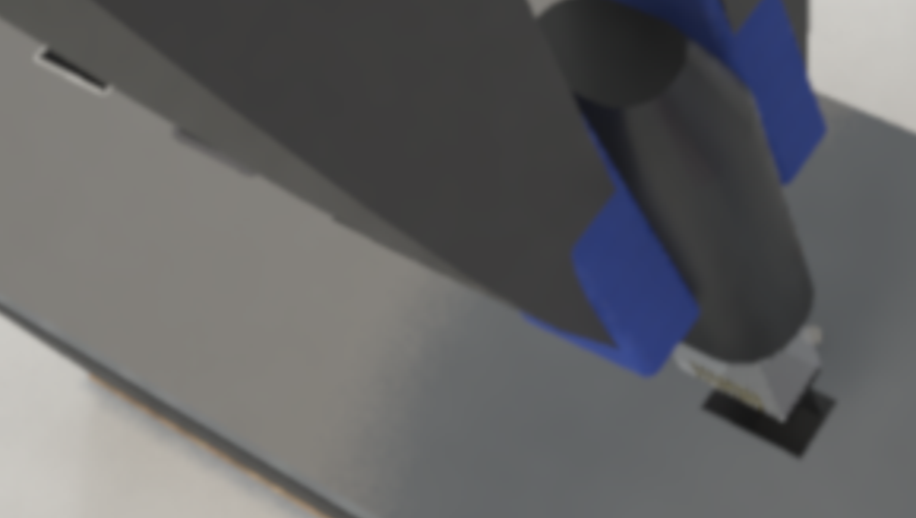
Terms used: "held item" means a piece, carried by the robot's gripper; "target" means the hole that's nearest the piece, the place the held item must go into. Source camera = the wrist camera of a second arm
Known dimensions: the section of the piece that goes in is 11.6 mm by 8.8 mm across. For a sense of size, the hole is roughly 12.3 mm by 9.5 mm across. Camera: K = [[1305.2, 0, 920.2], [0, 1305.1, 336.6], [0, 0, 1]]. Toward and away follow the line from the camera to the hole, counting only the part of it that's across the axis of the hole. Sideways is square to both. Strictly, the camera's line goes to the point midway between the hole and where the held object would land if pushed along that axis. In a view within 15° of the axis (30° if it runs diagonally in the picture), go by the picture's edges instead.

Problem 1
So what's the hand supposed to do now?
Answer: It's lined up and straight, so slide it straight in.
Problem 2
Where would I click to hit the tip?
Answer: (751, 367)
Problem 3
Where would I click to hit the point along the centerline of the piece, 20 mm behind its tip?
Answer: (701, 260)
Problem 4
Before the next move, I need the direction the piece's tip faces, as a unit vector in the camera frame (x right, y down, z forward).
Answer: [0.09, 0.45, 0.89]
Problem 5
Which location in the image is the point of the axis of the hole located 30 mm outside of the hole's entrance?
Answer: (699, 253)
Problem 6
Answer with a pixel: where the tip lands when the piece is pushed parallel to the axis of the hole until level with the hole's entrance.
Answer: (769, 406)
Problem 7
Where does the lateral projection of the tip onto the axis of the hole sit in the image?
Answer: (750, 365)
